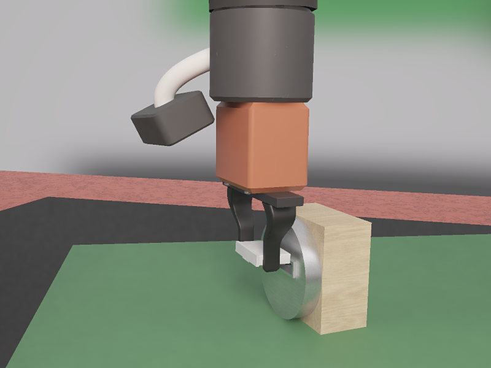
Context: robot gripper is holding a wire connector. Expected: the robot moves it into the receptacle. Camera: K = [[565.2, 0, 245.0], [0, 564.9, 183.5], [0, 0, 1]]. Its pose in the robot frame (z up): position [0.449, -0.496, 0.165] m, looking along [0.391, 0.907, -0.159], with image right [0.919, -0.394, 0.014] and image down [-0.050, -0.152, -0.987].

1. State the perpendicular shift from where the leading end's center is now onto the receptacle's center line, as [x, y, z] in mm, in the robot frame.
[0.0, 2.5, -8.3]

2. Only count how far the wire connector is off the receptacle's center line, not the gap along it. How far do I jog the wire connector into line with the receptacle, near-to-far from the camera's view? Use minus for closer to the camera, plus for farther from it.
+5.0 mm

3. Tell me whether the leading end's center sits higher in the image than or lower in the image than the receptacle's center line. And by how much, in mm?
higher, 7.1 mm

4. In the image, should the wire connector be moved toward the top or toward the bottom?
Bottom

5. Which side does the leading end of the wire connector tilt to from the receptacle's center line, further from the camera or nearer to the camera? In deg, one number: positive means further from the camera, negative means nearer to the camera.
-1

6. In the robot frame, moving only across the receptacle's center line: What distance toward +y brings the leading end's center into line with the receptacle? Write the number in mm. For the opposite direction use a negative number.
2.5

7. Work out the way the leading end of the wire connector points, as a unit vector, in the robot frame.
[1.00, -0.03, -0.04]

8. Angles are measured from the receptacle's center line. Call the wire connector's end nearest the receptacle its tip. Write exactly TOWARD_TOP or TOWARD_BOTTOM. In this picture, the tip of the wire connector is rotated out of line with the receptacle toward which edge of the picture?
TOWARD_BOTTOM

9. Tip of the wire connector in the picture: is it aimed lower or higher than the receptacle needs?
lower

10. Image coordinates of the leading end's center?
(278, 251)

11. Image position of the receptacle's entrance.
(279, 261)

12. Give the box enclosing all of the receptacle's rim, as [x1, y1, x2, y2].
[267, 249, 292, 275]

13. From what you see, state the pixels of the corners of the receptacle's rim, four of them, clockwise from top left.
(267, 249), (292, 264), (291, 275), (267, 259)

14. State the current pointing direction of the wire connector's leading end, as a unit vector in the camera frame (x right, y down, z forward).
[0.93, -0.01, 0.37]

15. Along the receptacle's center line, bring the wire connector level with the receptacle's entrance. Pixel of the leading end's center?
(281, 251)
